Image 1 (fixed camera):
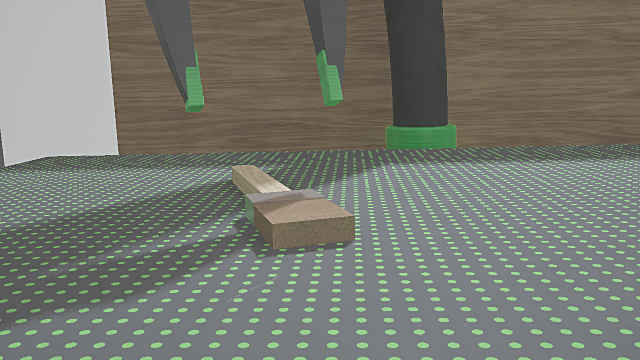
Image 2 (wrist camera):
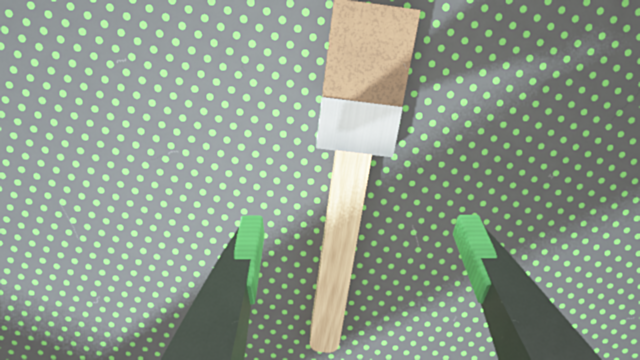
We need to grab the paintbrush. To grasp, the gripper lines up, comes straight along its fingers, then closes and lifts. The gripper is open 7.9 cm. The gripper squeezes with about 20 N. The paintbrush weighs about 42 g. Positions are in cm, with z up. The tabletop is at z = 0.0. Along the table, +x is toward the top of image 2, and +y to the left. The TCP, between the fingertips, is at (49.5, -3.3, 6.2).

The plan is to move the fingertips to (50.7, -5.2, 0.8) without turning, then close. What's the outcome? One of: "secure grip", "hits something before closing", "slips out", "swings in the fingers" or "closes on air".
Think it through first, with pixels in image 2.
Open fingertips: (310, 160) and (458, 159)
Their height above the table: 0.8 cm
Way in: clear.
The fingers overlap it by 0.6 cm from their tips.
Width at the pads: 3.0 cm
Once gripped, the pads press on it about 5° from head-on.
Weight: about 42 g
Center of mass: (350, 167)
The pads can hold that.
Answer: secure grip

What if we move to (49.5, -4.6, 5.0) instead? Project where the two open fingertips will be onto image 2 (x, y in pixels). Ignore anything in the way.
(297, 212) and (475, 212)

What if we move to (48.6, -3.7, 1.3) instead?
(282, 199) and (429, 199)

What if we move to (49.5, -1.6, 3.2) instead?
(237, 198) and (399, 197)

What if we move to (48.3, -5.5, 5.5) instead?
(316, 242) and (495, 241)

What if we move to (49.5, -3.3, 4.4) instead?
(269, 208) and (441, 207)

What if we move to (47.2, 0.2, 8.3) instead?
(168, 302) and (376, 301)

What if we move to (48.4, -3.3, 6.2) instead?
(264, 247) and (452, 246)

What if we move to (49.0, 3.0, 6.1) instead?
(113, 234) and (302, 233)
